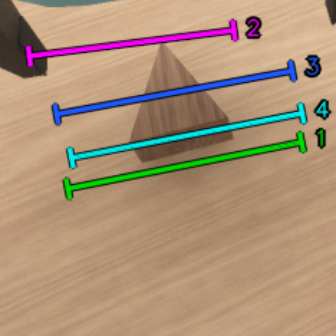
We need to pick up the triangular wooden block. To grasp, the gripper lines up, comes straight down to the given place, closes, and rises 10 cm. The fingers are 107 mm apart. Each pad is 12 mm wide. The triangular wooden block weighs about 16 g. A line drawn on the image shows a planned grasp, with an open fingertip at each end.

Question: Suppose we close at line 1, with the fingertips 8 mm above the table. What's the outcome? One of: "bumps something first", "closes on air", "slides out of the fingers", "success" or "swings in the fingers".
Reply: closes on air
